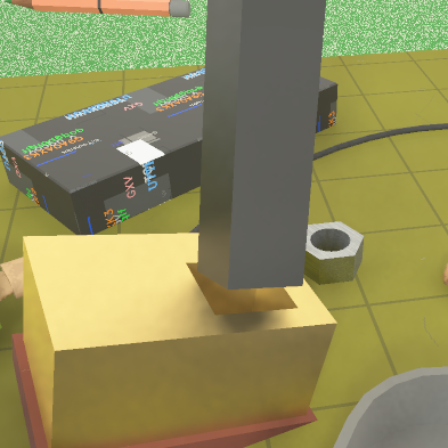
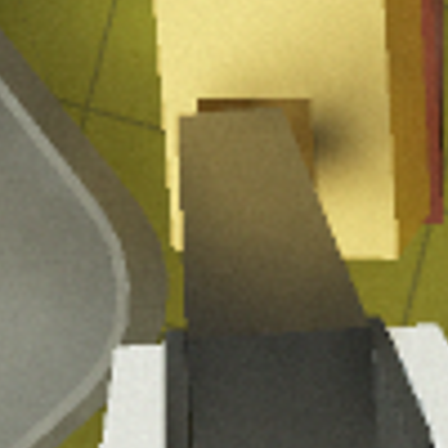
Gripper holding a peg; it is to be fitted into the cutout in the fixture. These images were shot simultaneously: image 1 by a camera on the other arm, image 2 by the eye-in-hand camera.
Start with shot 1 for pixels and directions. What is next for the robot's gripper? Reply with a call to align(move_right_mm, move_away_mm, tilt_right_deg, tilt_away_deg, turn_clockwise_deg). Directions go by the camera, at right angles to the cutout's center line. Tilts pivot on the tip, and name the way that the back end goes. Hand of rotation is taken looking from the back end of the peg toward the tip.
align(-1.4, 2.7, 9, -19, 0)

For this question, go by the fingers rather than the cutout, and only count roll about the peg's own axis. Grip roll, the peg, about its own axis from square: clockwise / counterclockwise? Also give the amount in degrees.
0°
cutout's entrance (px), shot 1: (241, 285)
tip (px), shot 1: (248, 278)
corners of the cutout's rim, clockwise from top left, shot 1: (185, 262), (263, 259), (298, 308), (215, 315)
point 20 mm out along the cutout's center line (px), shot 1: (258, 209)
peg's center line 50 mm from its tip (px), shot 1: (262, 43)
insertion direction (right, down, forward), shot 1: [-0.24, 0.79, 0.56]
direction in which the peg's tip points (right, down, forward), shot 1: [-0.08, 0.96, 0.27]
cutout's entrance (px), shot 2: (256, 157)
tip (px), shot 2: (232, 161)
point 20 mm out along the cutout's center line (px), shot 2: (219, 186)
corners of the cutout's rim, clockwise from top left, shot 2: (196, 99), (310, 99), (317, 216), (205, 212)
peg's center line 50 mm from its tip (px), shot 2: (250, 251)
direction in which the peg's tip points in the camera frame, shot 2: [0.02, -0.16, 0.99]
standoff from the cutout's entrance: 4 mm
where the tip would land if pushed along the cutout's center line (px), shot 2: (240, 156)
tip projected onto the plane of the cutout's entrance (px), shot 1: (245, 292)
